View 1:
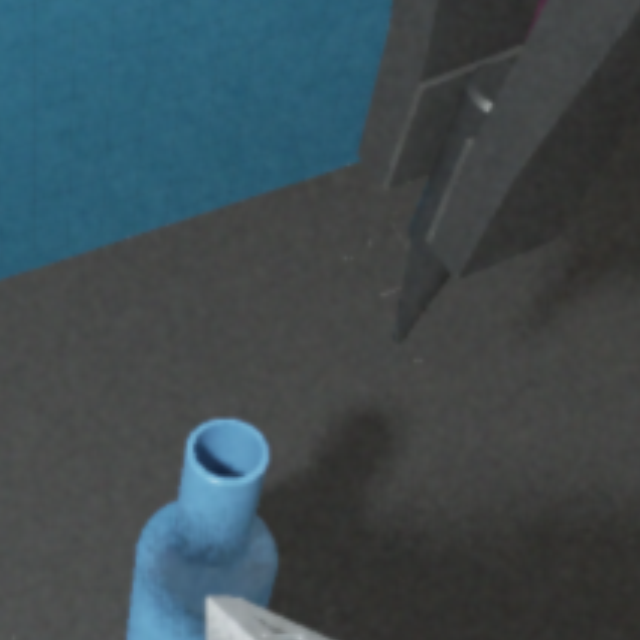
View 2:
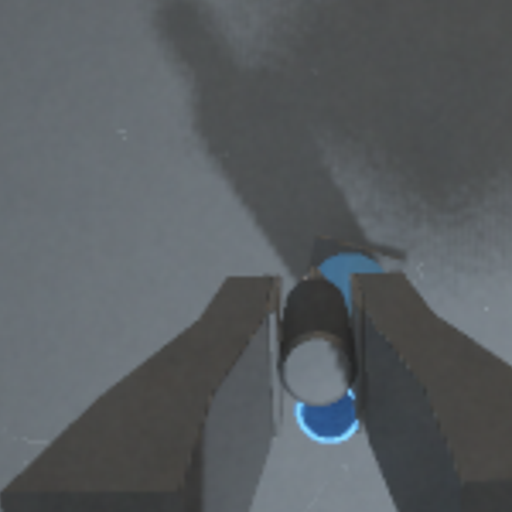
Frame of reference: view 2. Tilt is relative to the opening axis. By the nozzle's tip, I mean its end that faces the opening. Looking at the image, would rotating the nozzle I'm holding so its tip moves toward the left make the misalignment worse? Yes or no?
Yes

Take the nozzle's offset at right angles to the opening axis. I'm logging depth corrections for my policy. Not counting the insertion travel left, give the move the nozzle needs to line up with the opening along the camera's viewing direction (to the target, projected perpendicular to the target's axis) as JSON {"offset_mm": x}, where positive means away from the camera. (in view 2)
{"offset_mm": 38}

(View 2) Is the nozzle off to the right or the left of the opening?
It's off to the left.

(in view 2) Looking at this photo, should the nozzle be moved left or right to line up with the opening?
It should be moved right.
